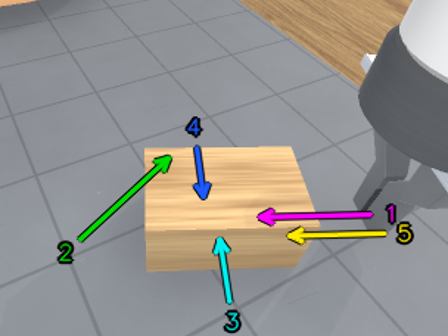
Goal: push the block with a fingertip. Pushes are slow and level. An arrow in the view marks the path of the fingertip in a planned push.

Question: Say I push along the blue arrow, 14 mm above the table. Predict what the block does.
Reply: It slides, and turns counterclockwise by about 5° (seen from above).
